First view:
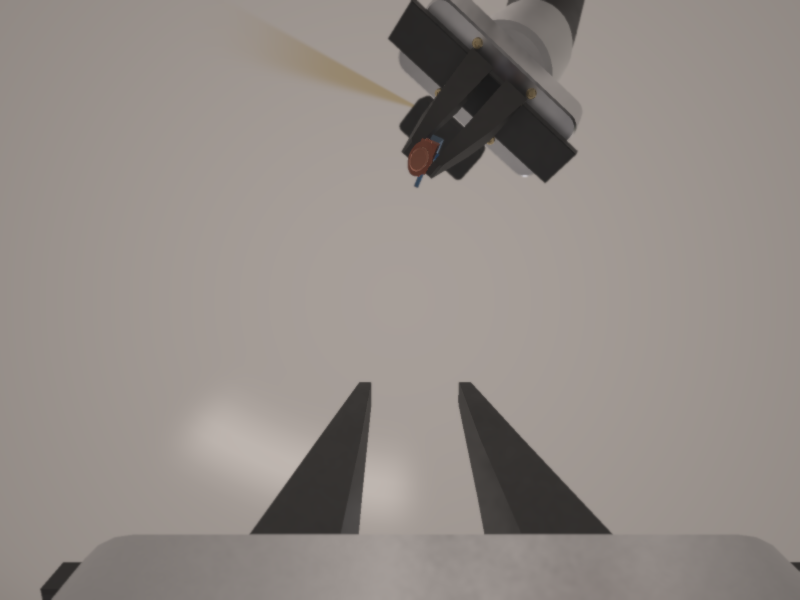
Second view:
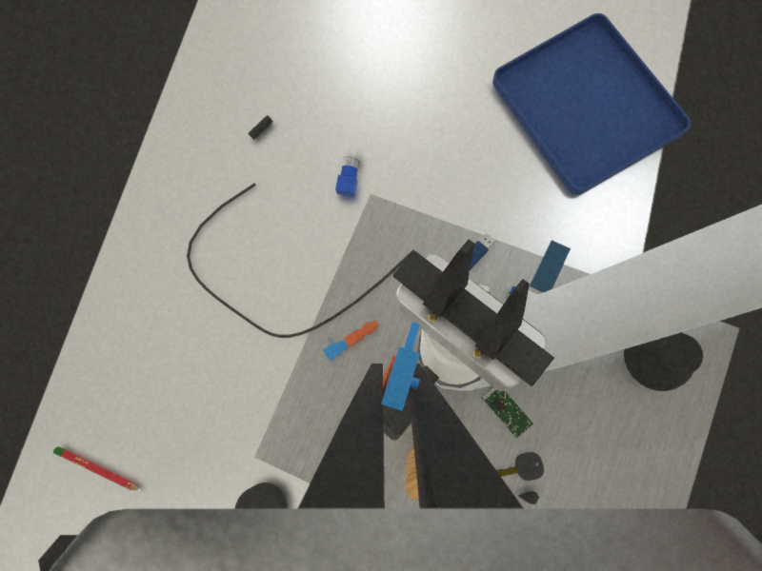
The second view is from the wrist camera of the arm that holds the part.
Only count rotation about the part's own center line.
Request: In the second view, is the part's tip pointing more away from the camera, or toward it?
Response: Away
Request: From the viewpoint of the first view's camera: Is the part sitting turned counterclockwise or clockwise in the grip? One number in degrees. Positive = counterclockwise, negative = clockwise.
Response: 18
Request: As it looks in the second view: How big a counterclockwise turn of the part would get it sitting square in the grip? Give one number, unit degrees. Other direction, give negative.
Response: 18
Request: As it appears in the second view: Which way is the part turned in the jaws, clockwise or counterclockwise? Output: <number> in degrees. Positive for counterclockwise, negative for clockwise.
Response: -18
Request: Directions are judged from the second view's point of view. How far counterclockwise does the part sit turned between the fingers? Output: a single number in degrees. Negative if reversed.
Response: -18
